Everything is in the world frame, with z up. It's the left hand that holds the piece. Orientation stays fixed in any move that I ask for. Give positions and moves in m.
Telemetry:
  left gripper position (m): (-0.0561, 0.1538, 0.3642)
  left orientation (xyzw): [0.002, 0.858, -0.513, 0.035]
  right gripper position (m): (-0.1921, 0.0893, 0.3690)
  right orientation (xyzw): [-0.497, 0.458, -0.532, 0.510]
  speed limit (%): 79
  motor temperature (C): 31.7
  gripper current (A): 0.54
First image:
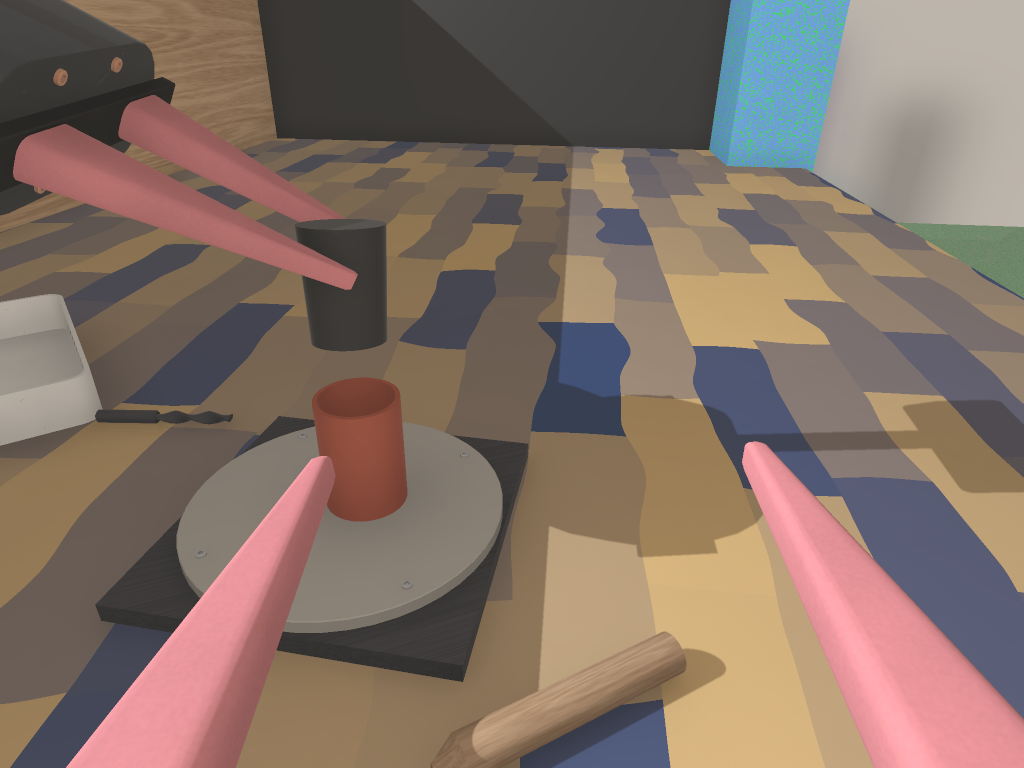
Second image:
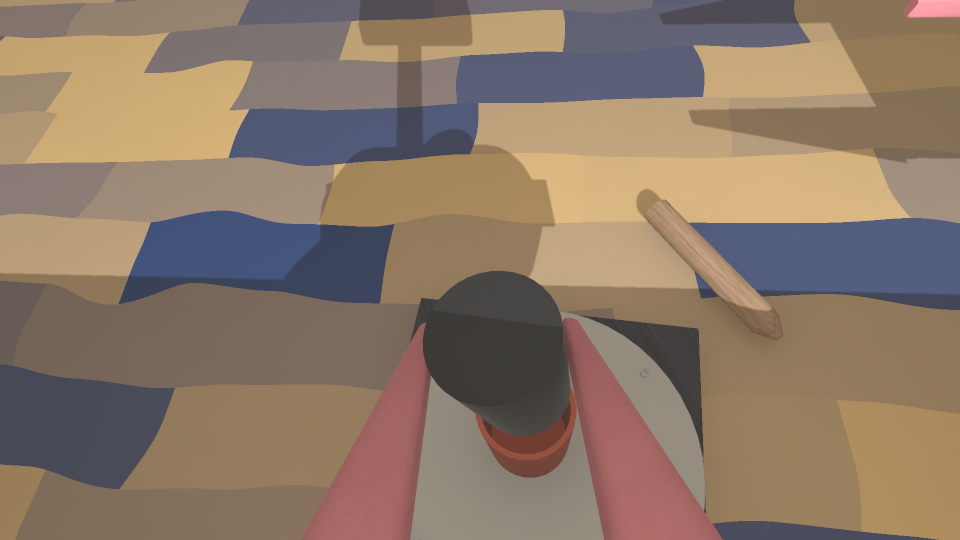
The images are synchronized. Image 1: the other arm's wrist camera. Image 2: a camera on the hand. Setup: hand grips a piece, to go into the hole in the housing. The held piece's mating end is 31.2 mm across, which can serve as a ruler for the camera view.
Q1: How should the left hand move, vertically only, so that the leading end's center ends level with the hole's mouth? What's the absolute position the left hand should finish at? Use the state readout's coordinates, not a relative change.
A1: (-0.0561, 0.1538, 0.3384)
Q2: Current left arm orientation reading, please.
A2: [0.002, 0.858, -0.513, 0.035]
